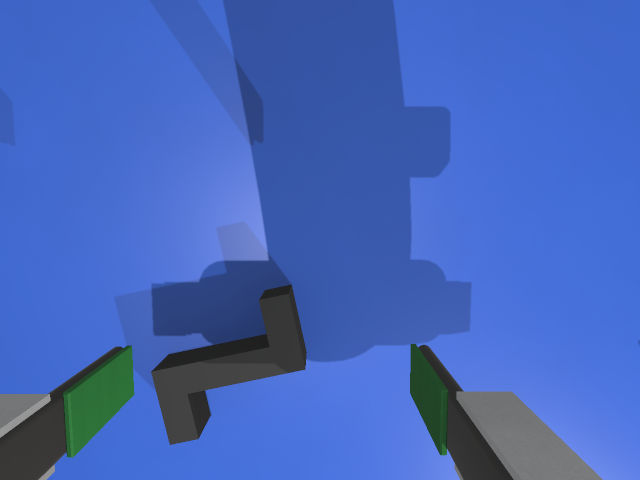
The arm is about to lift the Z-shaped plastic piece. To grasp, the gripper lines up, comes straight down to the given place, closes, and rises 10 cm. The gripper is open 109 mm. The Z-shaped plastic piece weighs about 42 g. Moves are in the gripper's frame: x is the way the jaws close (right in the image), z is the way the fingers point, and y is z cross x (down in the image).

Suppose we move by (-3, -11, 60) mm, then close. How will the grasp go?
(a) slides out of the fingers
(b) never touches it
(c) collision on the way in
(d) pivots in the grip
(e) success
e

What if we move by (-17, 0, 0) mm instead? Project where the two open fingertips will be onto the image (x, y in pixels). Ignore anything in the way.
(89, 370) and (365, 368)

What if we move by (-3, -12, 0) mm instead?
(124, 340) and (402, 338)
